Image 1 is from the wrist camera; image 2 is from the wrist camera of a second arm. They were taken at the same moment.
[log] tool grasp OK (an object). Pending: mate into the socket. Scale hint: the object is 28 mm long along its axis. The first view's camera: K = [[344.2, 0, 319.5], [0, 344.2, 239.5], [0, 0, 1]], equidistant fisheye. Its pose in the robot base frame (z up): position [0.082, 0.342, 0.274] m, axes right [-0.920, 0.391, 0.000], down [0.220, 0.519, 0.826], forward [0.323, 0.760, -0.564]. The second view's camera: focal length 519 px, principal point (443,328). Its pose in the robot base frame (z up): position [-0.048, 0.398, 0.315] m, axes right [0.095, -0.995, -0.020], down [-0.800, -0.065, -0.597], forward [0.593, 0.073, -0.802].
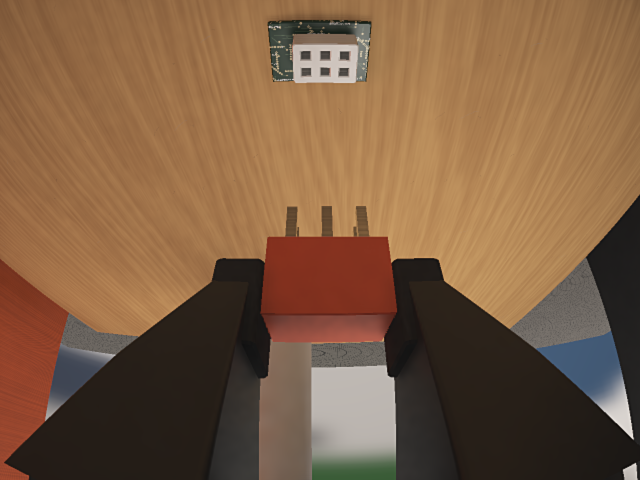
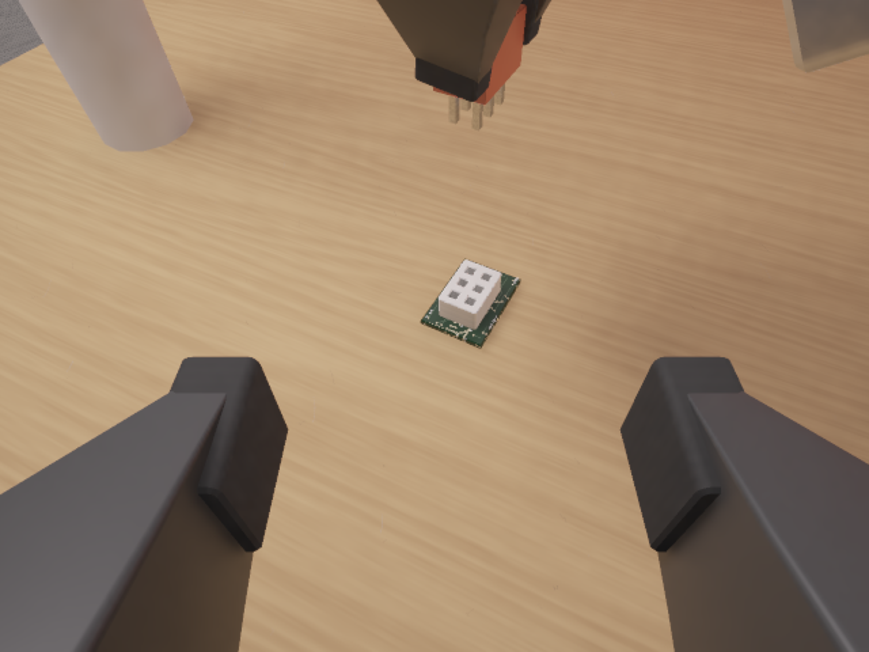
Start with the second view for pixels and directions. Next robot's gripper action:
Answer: It's lined up and straight, so slide it straight in.
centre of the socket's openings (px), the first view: (325,64)
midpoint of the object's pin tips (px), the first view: (326,219)
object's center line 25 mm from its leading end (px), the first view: (328,316)
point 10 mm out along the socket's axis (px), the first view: (325,74)
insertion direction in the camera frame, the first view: [0.00, -0.83, 0.56]
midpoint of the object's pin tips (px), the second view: (477,111)
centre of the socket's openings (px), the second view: (470,285)
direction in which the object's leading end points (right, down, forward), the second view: [0.02, 0.59, 0.80]
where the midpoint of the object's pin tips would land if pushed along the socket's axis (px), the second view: (471,284)
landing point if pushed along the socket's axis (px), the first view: (323,64)
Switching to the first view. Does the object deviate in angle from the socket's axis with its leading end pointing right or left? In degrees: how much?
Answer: 0°
